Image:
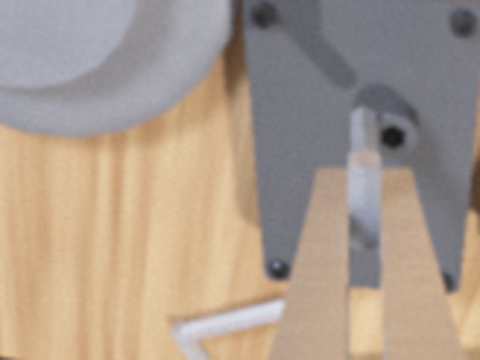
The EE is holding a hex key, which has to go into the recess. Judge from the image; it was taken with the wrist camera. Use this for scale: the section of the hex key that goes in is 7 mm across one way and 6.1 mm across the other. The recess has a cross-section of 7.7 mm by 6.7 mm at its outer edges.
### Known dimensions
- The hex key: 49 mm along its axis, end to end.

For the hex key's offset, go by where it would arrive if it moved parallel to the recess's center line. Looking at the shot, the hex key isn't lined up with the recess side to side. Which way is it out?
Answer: Left

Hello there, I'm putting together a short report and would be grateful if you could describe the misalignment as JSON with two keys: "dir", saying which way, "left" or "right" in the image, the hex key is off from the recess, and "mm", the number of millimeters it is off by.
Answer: {"dir": "left", "mm": 8.3}

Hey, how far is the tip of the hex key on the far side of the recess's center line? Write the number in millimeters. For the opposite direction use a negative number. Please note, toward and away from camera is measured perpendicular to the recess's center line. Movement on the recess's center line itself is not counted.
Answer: -5.0

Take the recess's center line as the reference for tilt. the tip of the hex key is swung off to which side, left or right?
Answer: left

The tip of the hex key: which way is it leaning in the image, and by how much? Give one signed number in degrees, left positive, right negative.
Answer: 6.2°

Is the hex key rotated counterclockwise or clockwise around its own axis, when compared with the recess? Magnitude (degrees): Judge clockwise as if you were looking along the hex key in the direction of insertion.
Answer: Hard to tell from this view: somewhere between 15.0° clockwise and 14.0° counterclockwise. A closer look or another angle would help.
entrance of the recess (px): (393, 137)
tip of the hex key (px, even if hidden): (363, 117)
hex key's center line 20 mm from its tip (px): (364, 159)
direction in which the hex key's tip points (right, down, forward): [0.00, -0.53, 0.85]
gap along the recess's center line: 1.4 mm
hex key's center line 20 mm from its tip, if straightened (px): (354, 158)
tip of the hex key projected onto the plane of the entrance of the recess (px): (364, 114)
